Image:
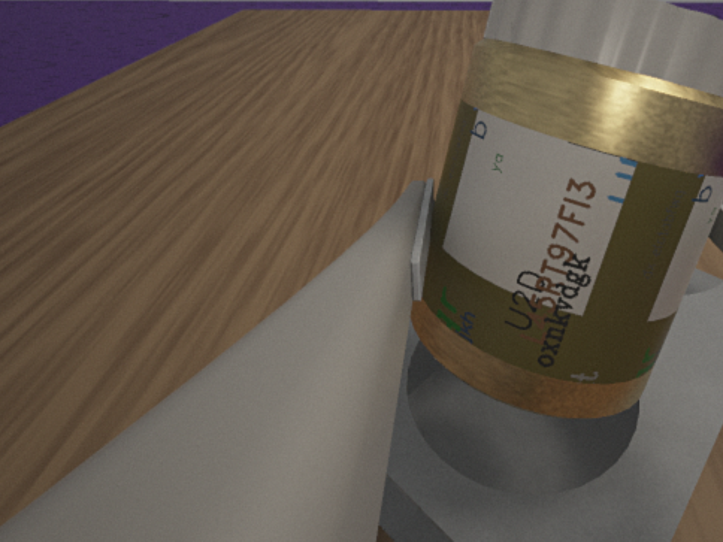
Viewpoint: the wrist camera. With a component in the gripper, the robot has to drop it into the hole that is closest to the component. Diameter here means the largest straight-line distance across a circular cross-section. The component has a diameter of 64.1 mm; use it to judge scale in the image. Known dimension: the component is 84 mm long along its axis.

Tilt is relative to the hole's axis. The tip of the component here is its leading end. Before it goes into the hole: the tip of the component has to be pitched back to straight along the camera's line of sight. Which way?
Away from the lens
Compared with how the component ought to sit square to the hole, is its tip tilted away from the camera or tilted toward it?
Toward it
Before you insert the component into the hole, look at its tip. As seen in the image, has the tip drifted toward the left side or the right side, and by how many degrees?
The left side, 12 degrees
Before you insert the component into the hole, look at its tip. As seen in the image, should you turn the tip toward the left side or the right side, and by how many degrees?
The right side, 12 degrees
